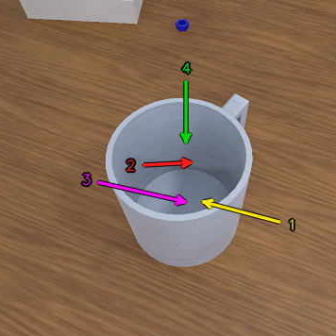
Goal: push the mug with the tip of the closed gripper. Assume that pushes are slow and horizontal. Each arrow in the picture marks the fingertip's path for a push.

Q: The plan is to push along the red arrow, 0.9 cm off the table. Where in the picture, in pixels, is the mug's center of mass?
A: (188, 186)

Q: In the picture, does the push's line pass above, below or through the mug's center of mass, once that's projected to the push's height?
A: Above it

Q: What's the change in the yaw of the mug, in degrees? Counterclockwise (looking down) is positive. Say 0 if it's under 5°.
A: -20
